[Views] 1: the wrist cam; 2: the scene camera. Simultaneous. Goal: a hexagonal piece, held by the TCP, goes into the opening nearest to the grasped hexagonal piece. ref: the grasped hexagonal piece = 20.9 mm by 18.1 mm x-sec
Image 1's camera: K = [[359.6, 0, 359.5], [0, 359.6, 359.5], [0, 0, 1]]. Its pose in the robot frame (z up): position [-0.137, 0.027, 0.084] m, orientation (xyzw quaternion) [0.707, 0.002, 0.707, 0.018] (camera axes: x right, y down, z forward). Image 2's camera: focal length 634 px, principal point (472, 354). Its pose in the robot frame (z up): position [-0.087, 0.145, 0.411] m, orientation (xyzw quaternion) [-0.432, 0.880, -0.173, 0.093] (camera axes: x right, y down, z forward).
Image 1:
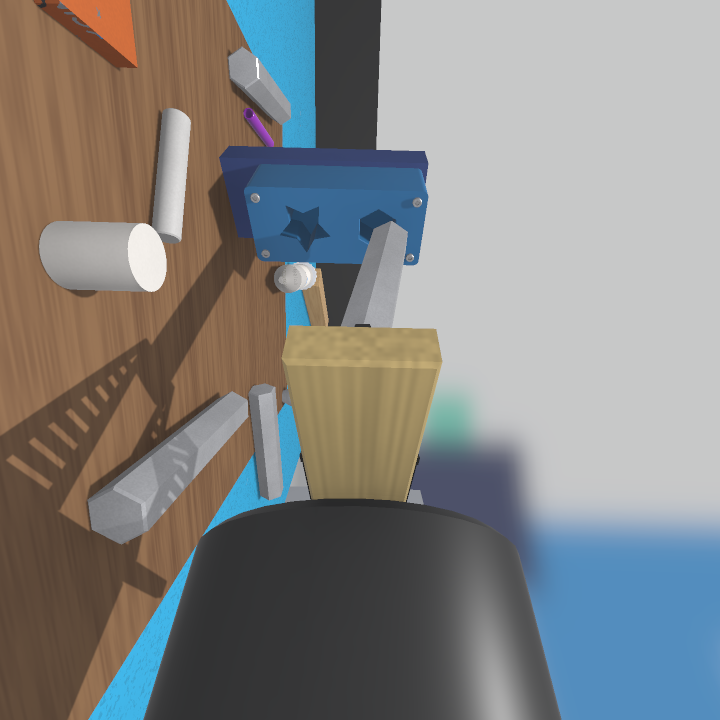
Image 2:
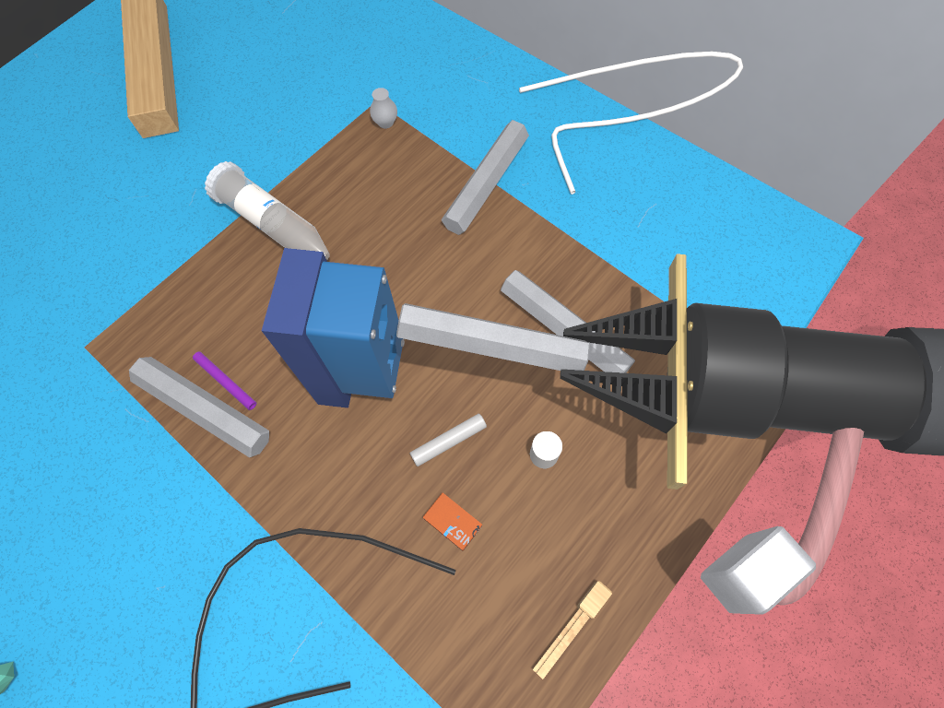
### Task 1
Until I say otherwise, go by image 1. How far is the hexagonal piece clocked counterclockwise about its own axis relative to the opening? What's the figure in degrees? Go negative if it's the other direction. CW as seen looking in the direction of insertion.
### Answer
0
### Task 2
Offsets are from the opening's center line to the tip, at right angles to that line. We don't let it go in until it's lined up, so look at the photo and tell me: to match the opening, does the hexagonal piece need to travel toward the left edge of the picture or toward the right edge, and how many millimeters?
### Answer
Toward the left edge, 6.8 mm
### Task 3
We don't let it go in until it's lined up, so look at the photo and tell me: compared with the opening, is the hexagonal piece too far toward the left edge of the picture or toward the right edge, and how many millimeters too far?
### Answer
Toward the right edge, 6.8 mm
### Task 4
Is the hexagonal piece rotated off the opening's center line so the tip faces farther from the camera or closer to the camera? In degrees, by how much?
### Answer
3° farther
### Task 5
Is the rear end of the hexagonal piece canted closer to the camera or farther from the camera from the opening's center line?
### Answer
Closer
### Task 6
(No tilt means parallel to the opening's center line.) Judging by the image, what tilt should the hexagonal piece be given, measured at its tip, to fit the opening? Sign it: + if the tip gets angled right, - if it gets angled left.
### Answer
-9°
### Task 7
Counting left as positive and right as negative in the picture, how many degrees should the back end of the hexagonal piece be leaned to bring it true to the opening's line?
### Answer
-9°
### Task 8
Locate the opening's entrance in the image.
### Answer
(377, 229)
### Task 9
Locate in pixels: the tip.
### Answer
(390, 239)
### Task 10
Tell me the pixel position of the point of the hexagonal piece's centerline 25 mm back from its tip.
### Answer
(384, 262)
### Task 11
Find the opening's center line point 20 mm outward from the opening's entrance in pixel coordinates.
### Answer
(377, 248)
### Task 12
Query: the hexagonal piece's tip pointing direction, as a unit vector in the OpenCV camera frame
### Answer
[0.17, -0.69, 0.70]
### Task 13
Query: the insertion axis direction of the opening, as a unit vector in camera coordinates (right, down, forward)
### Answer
[0.02, -0.73, 0.69]
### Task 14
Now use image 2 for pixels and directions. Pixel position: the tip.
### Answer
(399, 319)
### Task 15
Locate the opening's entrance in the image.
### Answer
(383, 322)
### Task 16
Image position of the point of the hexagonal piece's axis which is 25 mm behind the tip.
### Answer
(444, 329)
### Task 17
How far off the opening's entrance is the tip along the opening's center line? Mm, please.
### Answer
10.3 mm
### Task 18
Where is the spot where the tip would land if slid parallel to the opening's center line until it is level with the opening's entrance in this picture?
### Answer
(381, 317)
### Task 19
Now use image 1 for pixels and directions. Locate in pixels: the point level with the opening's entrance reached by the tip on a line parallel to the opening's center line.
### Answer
(389, 229)
